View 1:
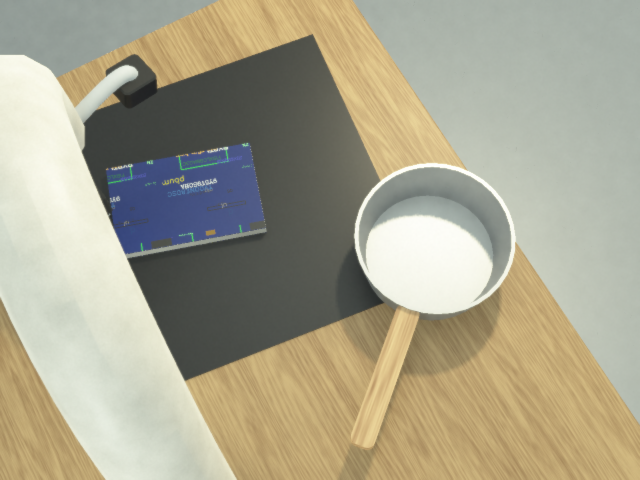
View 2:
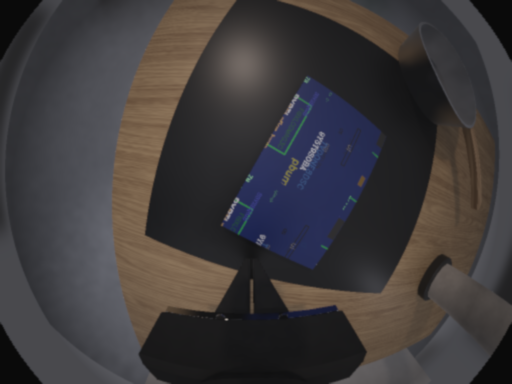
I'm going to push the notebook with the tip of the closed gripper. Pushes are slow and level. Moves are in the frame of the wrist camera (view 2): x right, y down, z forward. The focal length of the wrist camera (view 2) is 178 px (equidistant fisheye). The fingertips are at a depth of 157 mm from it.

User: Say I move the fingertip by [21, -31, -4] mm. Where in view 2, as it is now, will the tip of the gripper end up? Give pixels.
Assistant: [275, 232]

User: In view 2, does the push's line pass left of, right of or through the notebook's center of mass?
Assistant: Through it

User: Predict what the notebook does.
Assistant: It slides along with almost no turn.
